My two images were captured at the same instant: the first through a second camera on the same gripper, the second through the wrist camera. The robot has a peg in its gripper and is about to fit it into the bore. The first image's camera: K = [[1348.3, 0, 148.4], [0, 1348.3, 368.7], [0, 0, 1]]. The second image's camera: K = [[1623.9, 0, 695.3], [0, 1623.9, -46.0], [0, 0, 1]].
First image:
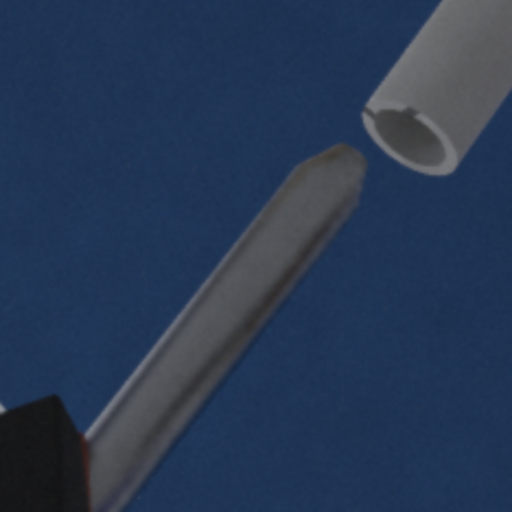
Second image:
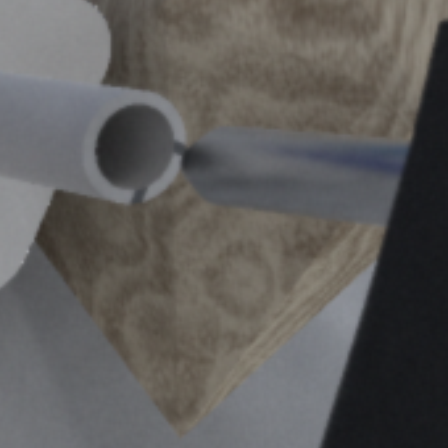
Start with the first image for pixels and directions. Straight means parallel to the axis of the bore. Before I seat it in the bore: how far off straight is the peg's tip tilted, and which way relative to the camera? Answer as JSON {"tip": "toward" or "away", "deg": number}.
{"tip": "toward", "deg": 3}
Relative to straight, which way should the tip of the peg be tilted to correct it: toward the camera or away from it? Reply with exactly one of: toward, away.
away
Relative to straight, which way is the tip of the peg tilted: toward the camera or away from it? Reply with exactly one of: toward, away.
toward
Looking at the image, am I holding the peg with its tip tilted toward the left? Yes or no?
No
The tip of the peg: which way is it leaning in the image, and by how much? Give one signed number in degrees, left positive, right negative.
-2°
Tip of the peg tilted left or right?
Right
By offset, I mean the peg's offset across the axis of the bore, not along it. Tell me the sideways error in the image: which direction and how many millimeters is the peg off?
Left, 3.3 mm
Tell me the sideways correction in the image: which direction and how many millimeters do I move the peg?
Right, 3.3 mm
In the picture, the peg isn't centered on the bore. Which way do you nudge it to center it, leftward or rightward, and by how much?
Rightward, 3.3 mm
